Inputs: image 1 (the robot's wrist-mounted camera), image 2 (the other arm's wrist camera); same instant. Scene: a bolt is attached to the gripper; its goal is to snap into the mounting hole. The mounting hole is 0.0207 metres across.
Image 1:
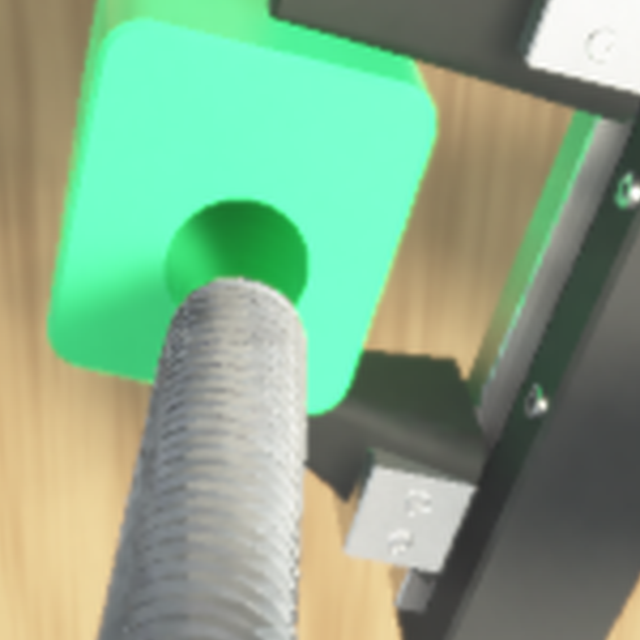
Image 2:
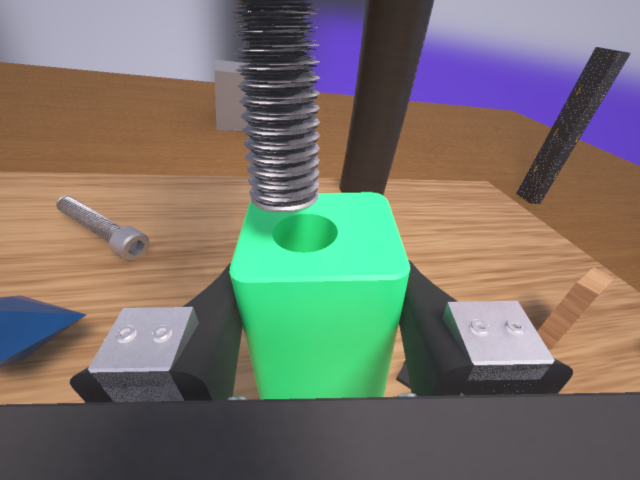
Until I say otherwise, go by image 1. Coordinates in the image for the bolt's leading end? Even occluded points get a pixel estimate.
[236, 344]
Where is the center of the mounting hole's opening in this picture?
[237, 269]
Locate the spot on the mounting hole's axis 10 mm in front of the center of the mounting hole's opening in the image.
[239, 300]
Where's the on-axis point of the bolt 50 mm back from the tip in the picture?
[211, 535]
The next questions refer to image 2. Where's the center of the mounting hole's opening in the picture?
[305, 231]
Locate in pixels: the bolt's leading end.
[285, 198]
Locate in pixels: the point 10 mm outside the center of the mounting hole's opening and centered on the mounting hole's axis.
[303, 204]
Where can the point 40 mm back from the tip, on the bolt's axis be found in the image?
[276, 36]
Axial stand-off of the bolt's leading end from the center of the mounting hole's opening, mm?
12.5 mm
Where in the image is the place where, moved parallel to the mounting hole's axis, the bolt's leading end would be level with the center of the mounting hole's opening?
[288, 233]
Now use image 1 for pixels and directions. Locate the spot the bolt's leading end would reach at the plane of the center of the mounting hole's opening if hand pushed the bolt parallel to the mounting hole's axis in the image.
[233, 304]
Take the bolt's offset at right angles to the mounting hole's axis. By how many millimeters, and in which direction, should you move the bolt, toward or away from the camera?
5.2 mm toward the camera
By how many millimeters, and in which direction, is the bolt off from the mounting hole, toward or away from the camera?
5.2 mm away from the camera
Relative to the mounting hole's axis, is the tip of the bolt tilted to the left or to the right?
Right
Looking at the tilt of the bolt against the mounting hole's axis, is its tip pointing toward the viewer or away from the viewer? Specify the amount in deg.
Away, 3 degrees
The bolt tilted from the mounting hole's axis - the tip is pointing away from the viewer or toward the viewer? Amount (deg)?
Away, 3 degrees
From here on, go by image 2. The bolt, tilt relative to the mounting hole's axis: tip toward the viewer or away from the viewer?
Toward
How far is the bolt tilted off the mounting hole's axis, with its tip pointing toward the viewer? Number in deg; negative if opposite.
6
